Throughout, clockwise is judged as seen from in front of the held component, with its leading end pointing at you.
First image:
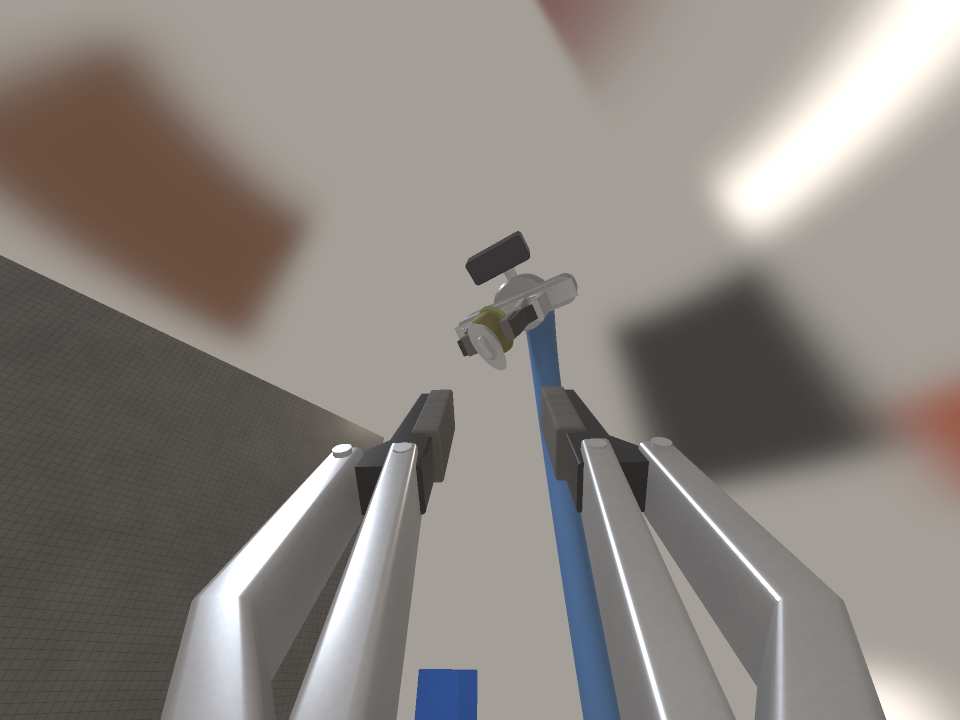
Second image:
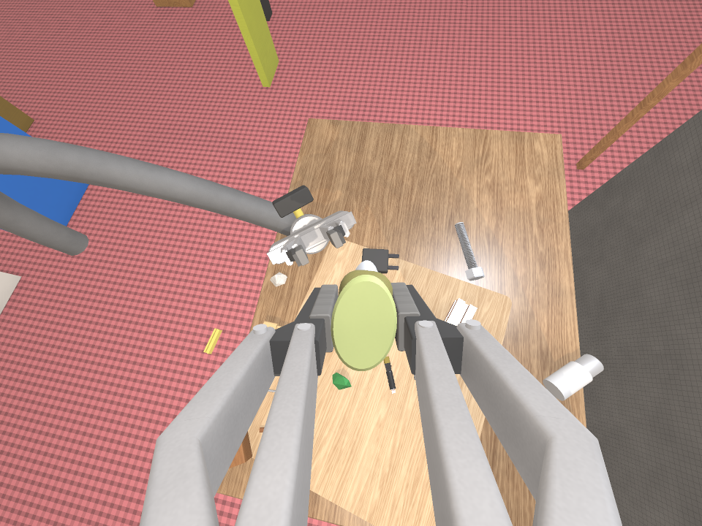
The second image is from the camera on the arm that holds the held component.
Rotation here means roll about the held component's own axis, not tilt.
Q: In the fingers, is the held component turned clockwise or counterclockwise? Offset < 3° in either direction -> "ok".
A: Counterclockwise
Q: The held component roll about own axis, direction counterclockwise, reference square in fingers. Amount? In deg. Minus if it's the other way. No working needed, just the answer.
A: 8
